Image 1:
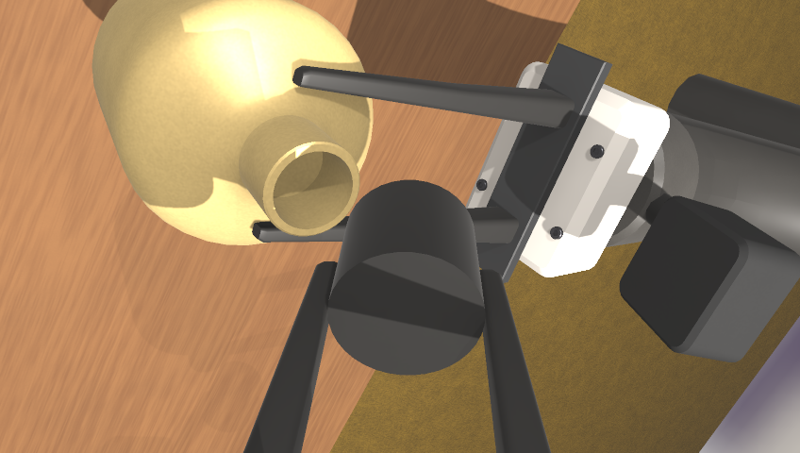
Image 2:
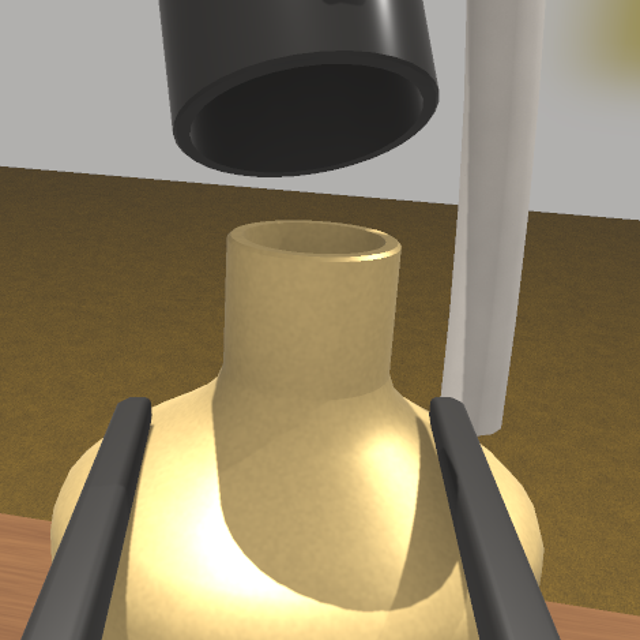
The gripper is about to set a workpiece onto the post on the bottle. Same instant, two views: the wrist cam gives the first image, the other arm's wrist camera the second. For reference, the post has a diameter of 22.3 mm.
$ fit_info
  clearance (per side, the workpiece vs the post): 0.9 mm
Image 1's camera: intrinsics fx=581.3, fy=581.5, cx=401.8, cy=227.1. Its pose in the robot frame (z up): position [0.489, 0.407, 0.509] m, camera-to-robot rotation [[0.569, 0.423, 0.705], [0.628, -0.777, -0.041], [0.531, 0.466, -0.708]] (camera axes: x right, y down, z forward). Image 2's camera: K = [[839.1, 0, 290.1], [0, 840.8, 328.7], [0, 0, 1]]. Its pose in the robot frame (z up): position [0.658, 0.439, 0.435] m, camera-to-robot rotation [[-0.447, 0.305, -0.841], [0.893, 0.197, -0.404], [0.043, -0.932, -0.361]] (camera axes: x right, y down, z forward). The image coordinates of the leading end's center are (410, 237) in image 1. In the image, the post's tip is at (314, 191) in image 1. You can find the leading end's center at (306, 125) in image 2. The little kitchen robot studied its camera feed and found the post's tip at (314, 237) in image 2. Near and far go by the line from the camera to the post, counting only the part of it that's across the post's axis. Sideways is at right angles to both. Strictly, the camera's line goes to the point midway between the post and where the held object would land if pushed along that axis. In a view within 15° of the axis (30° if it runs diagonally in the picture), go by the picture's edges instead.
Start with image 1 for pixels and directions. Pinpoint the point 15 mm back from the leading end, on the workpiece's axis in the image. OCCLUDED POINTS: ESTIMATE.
(408, 278)
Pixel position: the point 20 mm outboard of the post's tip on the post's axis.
(354, 234)
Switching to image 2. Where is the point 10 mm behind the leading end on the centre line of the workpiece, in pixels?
(294, 37)
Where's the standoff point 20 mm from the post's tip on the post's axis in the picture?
(324, 73)
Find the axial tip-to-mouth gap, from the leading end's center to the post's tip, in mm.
15.3
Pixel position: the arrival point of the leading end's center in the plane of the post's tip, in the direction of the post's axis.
(298, 269)
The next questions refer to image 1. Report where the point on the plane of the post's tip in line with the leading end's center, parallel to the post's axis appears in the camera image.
(376, 206)
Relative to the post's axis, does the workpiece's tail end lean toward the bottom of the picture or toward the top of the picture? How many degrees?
24.8 degrees down
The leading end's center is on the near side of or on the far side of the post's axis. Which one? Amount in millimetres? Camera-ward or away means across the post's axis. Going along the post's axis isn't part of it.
15.2 mm to the far side
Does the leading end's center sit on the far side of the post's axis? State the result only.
Yes
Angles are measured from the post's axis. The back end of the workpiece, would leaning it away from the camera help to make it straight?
Yes
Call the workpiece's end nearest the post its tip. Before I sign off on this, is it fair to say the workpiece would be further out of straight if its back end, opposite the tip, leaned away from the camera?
No
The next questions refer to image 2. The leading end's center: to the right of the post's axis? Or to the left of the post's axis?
Left
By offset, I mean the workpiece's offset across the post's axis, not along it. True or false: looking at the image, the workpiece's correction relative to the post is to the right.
True
